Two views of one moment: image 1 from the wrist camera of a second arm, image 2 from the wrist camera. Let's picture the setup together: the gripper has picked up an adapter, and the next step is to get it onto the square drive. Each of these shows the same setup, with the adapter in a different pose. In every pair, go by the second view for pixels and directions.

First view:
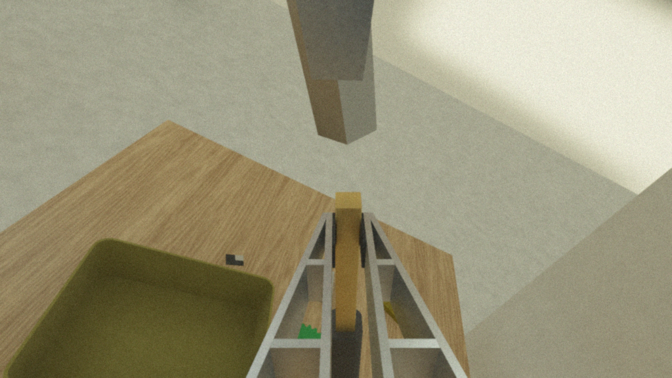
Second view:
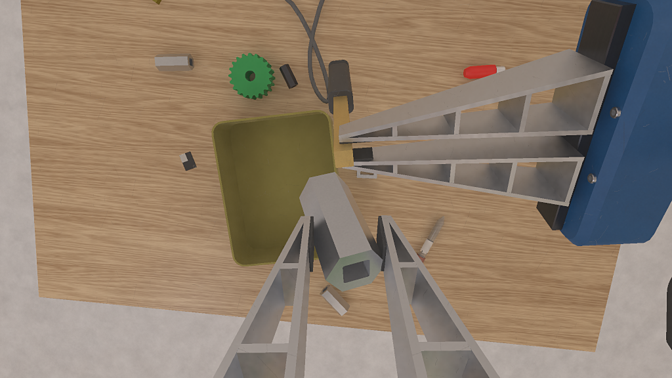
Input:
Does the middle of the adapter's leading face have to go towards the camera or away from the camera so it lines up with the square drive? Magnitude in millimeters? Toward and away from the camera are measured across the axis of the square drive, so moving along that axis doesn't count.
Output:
1.7 mm towards
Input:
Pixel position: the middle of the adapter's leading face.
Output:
(323, 191)
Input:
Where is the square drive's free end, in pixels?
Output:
(343, 159)
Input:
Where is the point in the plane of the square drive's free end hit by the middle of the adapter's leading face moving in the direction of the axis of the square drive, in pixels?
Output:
(324, 162)

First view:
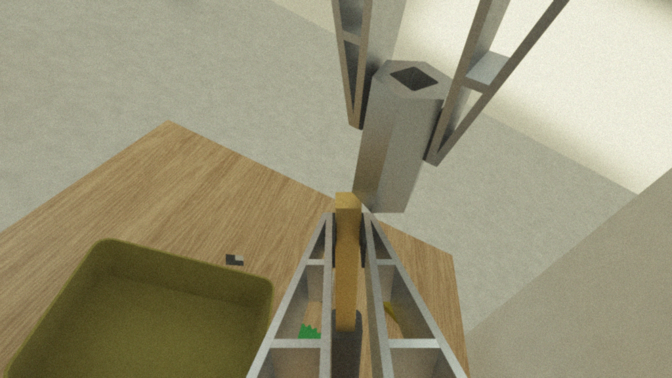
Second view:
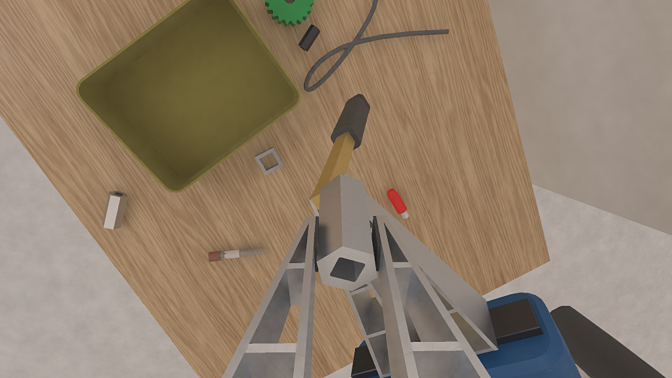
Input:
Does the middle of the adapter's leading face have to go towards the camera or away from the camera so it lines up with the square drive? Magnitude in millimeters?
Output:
9.5 mm away
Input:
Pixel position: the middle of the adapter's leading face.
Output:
(343, 194)
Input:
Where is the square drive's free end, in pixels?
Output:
(323, 202)
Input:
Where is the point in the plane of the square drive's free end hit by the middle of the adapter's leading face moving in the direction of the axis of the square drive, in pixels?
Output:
(344, 191)

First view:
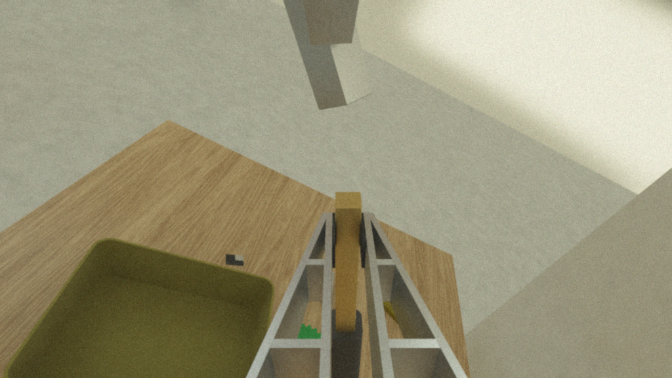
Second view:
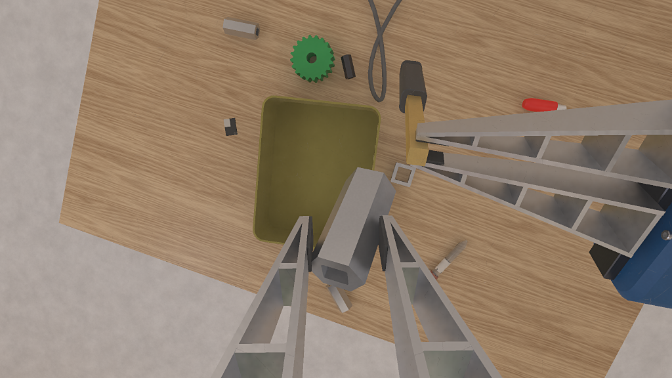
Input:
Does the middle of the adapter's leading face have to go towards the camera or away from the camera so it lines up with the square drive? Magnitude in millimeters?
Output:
1.8 mm away
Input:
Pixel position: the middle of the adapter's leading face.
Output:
(370, 185)
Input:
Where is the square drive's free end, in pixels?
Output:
(417, 156)
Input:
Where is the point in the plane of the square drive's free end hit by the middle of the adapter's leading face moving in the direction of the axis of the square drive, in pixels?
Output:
(374, 153)

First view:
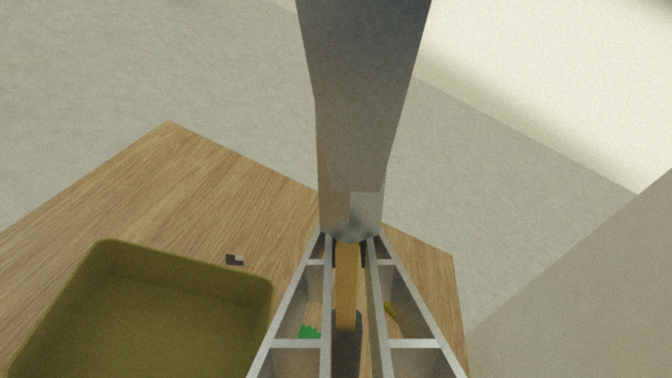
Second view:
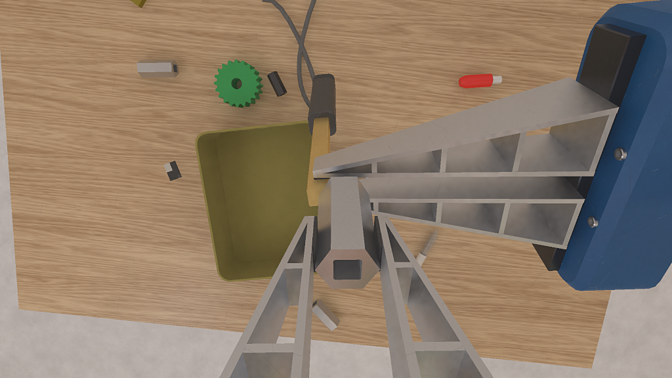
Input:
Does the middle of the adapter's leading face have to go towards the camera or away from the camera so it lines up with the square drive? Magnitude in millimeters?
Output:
1.6 mm away
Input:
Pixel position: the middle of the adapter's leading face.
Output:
(343, 194)
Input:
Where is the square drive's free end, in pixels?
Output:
(318, 197)
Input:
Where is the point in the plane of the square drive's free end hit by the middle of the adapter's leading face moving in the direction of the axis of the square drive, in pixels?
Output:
(343, 194)

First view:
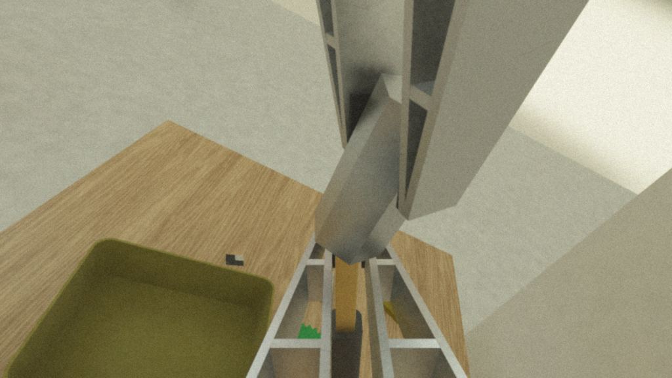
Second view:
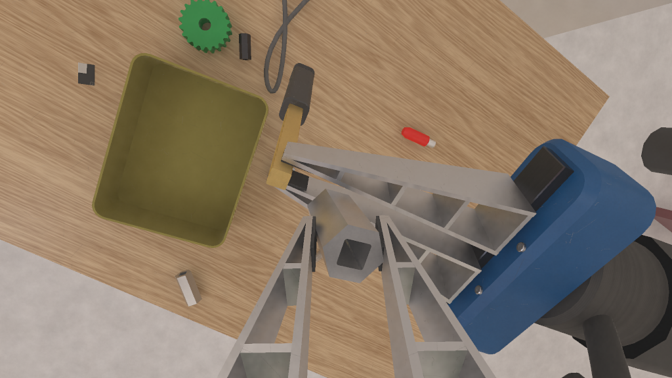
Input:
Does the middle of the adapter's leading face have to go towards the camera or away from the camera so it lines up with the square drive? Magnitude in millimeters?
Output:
8.7 mm towards
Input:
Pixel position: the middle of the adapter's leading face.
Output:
(330, 211)
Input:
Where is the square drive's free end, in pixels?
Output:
(278, 179)
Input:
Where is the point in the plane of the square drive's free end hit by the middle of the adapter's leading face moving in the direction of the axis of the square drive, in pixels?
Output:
(330, 200)
